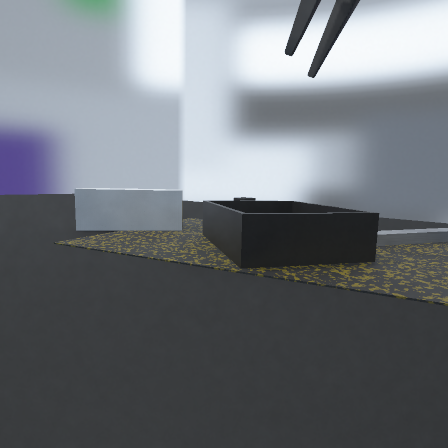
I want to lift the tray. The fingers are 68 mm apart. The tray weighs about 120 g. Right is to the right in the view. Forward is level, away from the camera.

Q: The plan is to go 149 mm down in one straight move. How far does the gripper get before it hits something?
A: About 142 mm
